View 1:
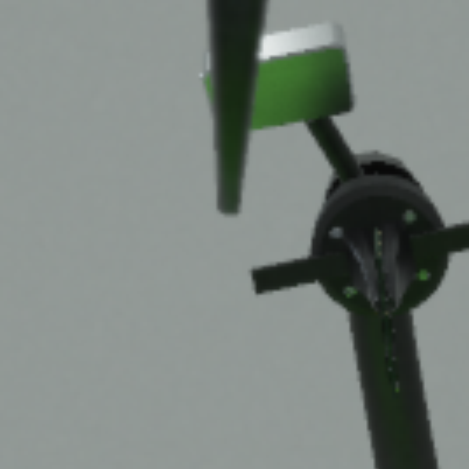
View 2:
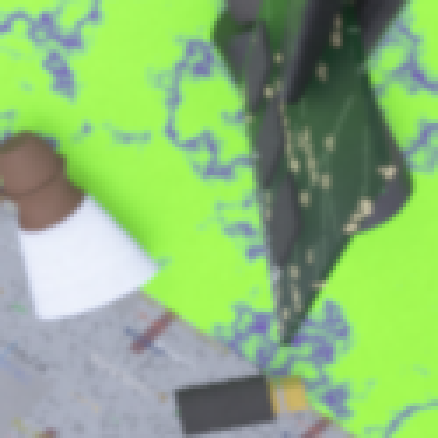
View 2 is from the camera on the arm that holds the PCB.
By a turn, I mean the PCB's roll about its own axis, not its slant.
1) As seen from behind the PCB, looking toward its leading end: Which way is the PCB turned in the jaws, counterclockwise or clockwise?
Counterclockwise
